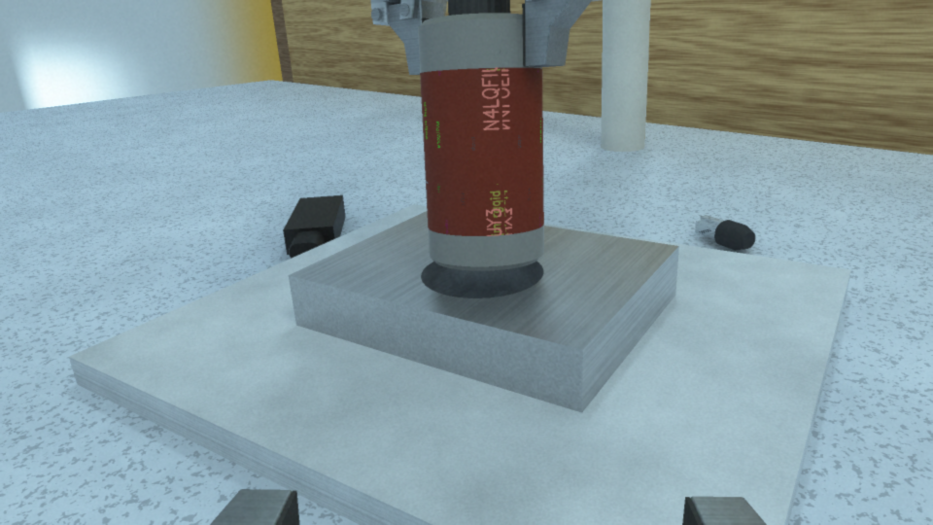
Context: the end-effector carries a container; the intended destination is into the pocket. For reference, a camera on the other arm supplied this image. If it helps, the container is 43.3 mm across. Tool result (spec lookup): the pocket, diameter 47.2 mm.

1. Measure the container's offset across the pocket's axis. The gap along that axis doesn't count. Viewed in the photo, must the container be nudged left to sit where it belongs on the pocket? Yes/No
Yes
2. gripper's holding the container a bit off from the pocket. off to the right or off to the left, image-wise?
to the right
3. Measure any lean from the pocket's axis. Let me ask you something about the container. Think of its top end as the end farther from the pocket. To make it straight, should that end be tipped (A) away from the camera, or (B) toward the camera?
B
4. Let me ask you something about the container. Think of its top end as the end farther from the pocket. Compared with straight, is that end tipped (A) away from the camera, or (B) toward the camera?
A
